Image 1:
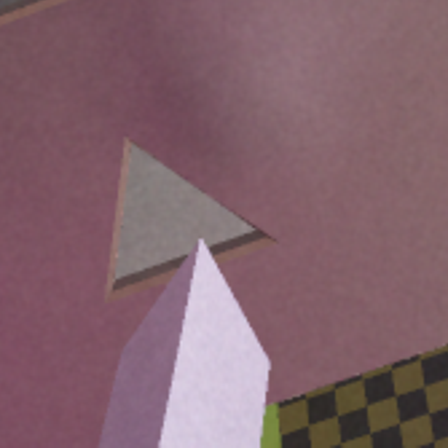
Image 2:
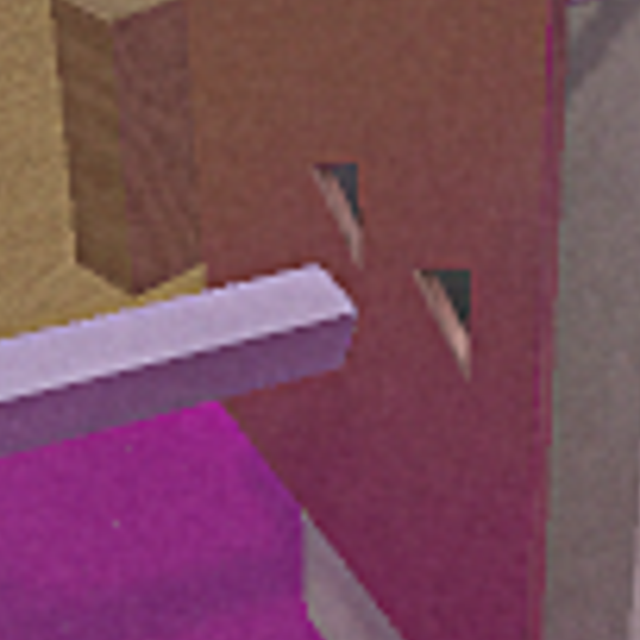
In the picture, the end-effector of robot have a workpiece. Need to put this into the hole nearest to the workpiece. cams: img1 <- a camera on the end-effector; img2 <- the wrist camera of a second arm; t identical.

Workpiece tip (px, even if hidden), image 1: (198, 313)
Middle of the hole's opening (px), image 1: (169, 227)
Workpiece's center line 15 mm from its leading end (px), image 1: (178, 415)
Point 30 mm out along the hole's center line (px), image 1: (139, 441)
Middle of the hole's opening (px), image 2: (448, 306)
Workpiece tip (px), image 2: (343, 313)
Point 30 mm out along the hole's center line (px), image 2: (229, 374)
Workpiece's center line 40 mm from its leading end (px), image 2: (12, 396)
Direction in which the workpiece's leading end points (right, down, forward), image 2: [0.86, -0.20, 0.48]
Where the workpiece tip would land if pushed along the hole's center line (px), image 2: (449, 281)
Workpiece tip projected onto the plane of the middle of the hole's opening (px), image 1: (208, 215)
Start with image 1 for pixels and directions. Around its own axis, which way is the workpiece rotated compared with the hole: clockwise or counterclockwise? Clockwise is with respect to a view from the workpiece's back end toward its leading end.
Clockwise
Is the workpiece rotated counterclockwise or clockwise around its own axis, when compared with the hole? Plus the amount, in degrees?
Clockwise, 25°
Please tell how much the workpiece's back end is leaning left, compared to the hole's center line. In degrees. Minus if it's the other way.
+3
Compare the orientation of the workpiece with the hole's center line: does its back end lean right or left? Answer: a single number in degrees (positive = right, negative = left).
-3
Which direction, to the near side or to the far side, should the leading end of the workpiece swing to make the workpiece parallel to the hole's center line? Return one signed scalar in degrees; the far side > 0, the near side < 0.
-4
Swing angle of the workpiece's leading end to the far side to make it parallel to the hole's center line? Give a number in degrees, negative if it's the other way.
-4
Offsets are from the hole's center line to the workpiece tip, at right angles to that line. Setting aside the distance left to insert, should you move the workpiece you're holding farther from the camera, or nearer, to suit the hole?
Farther
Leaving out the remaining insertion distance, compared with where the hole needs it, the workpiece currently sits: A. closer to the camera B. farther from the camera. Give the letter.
A
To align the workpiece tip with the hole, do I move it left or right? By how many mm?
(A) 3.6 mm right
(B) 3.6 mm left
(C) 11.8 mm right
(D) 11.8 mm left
B
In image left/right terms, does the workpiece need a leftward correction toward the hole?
Yes
